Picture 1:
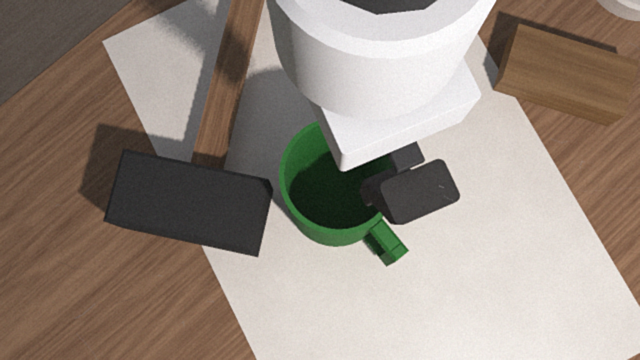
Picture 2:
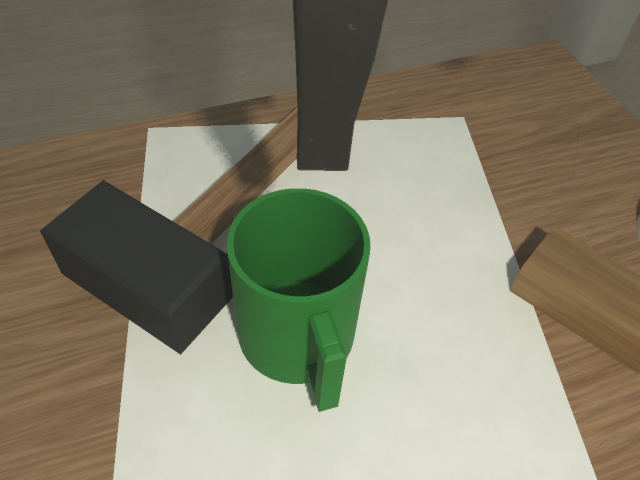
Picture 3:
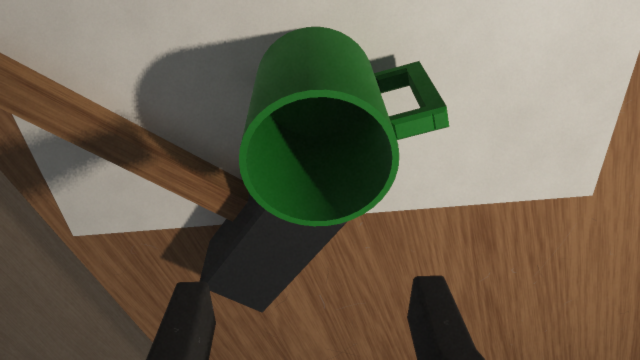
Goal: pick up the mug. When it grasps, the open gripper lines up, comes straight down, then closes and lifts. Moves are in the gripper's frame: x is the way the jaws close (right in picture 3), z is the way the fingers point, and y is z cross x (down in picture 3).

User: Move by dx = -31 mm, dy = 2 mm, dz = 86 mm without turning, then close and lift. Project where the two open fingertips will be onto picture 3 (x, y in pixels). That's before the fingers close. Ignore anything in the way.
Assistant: (176, 165) and (308, 162)

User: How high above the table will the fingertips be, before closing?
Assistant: 104 mm

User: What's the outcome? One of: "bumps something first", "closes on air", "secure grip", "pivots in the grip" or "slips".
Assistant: closes on air

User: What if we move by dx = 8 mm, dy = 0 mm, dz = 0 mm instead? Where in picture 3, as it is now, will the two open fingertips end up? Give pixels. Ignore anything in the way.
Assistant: (239, 303) and (436, 298)

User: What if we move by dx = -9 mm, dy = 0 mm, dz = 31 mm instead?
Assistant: (201, 237) and (369, 233)

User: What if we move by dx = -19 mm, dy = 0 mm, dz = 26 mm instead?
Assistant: (171, 249) and (344, 245)
